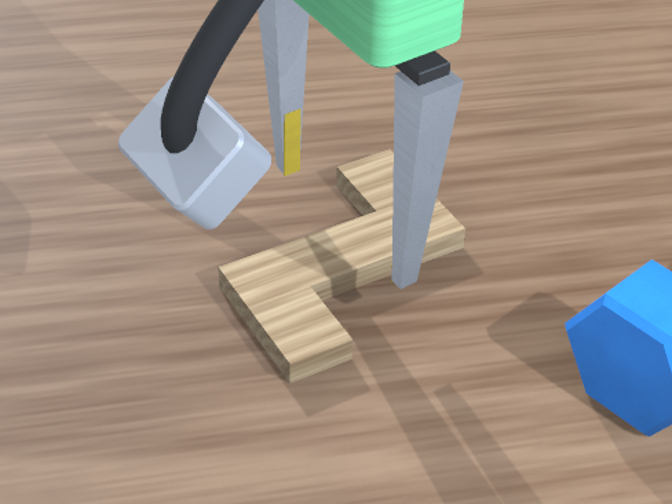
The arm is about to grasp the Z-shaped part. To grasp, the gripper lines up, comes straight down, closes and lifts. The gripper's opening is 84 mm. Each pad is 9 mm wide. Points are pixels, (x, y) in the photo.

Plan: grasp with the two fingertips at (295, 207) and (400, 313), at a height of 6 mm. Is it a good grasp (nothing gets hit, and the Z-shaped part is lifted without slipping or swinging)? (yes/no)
yes
